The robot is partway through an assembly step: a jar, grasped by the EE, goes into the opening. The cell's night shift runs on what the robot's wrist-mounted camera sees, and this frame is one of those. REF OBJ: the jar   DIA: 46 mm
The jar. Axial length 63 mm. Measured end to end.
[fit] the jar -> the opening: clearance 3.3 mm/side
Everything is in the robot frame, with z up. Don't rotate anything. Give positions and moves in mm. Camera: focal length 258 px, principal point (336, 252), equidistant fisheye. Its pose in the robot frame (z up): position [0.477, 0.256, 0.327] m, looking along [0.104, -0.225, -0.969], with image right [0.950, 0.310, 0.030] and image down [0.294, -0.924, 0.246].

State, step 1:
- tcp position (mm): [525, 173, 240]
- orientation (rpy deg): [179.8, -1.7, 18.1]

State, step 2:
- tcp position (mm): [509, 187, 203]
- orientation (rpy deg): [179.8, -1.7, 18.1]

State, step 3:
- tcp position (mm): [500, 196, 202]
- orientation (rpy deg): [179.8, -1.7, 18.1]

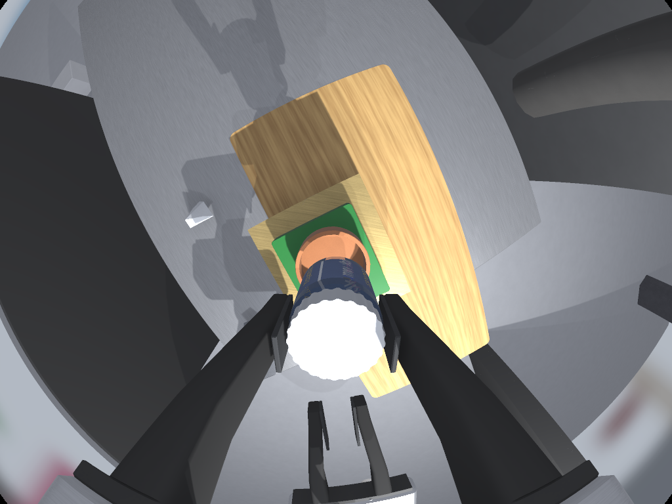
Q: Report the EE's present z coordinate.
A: 202

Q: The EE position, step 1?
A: [525, 173, 240]

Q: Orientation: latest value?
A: [179.8, -1.7, 18.1]
